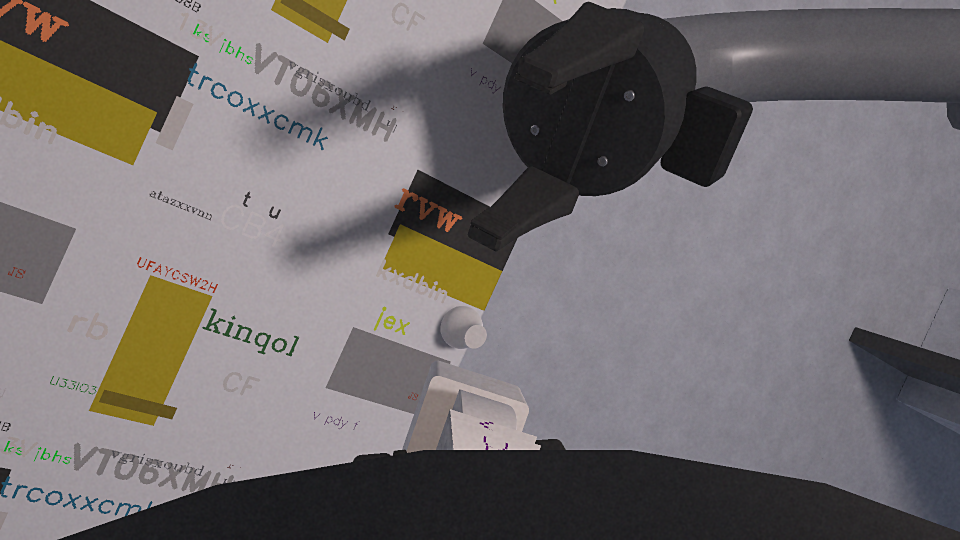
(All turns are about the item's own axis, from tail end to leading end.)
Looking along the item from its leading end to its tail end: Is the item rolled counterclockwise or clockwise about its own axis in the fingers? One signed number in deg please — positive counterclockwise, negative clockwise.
23
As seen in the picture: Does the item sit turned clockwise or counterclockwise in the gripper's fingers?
Clockwise
